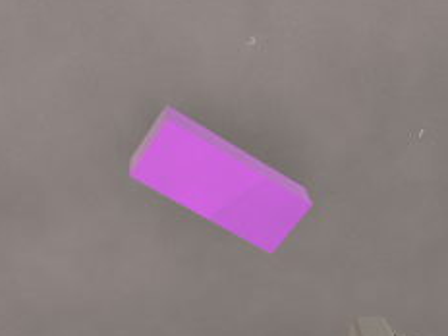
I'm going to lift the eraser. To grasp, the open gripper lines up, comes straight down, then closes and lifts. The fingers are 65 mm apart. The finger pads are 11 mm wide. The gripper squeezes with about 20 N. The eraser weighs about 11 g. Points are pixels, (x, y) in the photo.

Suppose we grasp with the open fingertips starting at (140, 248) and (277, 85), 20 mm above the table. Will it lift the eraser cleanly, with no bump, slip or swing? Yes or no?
No
